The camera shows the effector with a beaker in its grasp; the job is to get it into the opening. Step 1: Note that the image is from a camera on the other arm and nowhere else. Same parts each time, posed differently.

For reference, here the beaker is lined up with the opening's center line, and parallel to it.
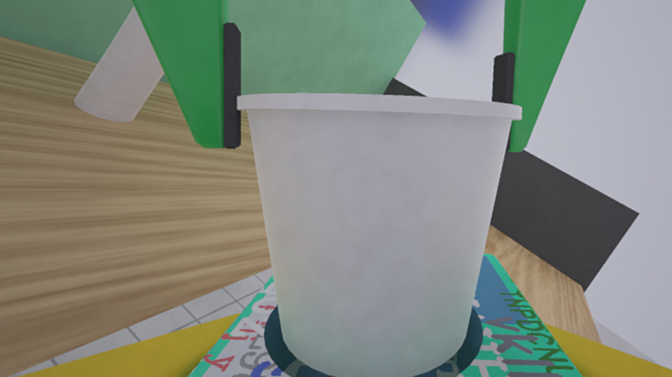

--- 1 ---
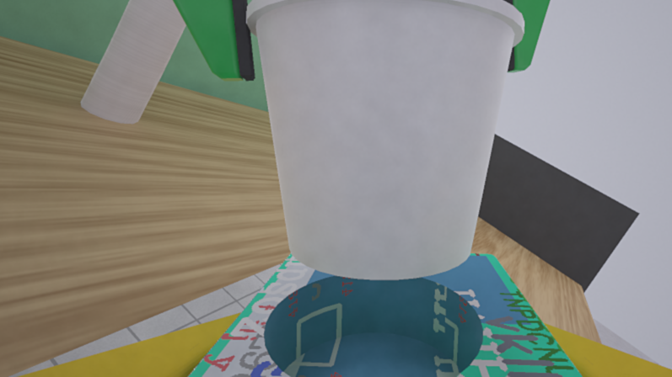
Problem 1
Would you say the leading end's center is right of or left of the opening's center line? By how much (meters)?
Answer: 0.001 m right
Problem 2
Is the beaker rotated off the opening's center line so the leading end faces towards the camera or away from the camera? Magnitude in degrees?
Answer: 0.3° towards
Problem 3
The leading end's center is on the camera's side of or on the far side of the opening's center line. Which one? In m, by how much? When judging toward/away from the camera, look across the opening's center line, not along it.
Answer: 0.002 m to the far side

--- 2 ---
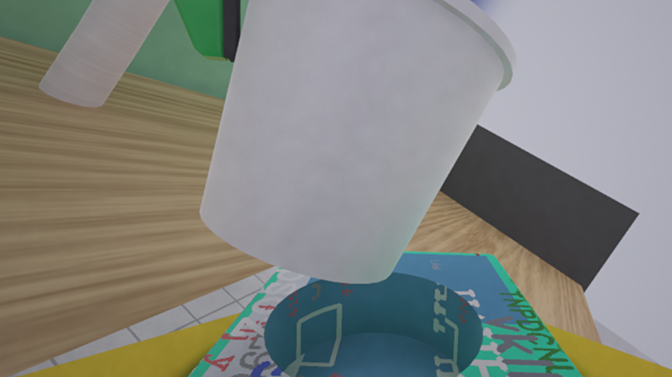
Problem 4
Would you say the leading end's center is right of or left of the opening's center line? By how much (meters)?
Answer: 0.015 m left
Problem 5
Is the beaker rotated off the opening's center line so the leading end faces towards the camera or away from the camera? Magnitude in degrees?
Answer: 2.8° towards
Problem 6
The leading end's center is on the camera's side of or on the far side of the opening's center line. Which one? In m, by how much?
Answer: 0.001 m to the camera's side

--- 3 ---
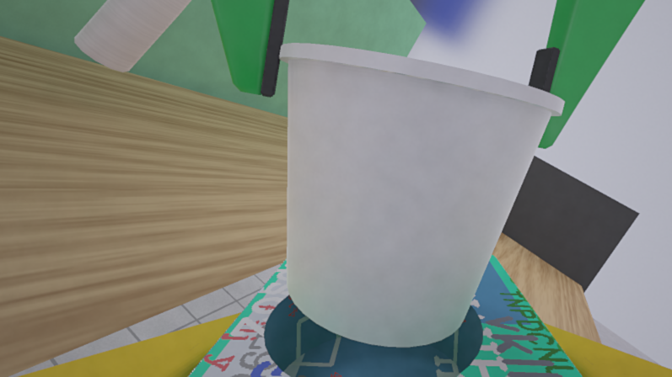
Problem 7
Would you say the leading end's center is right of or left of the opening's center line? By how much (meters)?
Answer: 0.000 m
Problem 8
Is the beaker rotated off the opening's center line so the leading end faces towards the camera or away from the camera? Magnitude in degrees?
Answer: 3.2° away
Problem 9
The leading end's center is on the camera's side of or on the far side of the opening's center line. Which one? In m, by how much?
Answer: 0.001 m to the far side

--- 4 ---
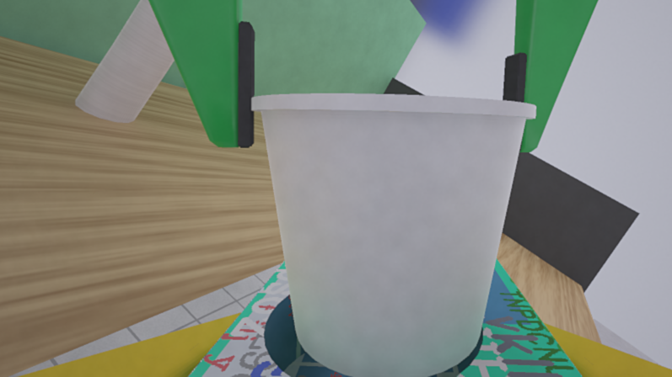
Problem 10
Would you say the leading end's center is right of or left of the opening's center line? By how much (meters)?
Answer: 0.003 m right
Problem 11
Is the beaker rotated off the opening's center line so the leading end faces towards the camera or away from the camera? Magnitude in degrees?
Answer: 0.0°

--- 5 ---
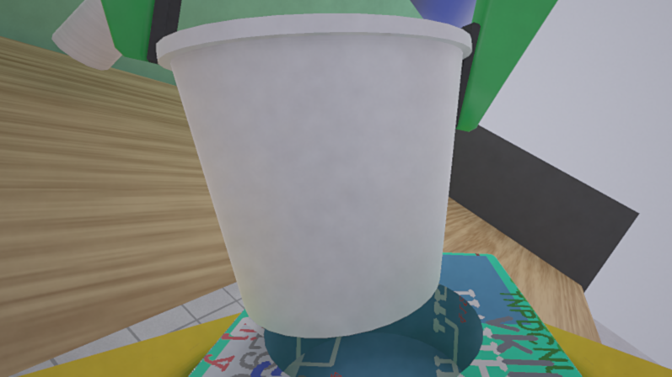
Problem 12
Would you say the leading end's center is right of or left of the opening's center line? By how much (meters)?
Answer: 0.006 m left
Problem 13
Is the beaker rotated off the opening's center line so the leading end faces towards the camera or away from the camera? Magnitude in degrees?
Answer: 1.5° away
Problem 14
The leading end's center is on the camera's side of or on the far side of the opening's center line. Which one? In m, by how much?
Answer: 0.002 m to the camera's side

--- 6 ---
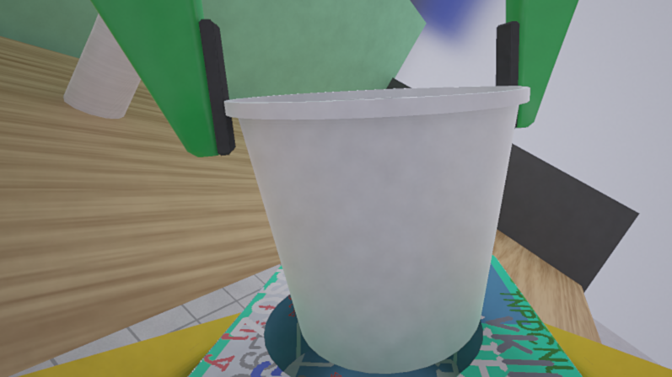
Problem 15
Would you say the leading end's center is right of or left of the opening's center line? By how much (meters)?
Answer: 0.003 m right
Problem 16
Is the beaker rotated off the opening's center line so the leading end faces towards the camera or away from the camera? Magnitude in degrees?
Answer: 6.7° away
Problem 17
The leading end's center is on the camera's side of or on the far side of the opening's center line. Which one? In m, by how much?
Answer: 0.001 m to the far side

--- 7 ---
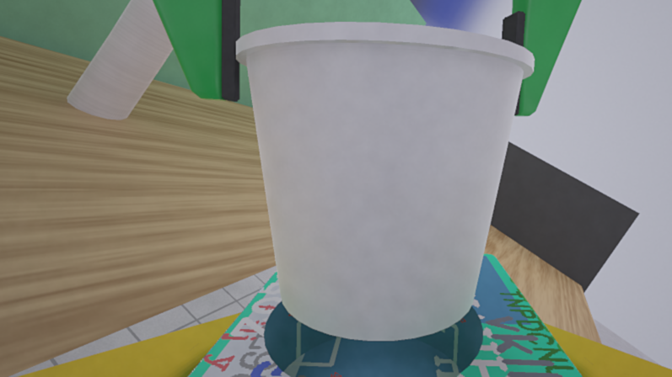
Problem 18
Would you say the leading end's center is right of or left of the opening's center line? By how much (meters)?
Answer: 0.000 m
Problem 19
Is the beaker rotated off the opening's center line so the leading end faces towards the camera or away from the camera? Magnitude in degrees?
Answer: 0.1° towards
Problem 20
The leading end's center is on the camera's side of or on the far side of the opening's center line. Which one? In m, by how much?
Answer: 0.002 m to the camera's side
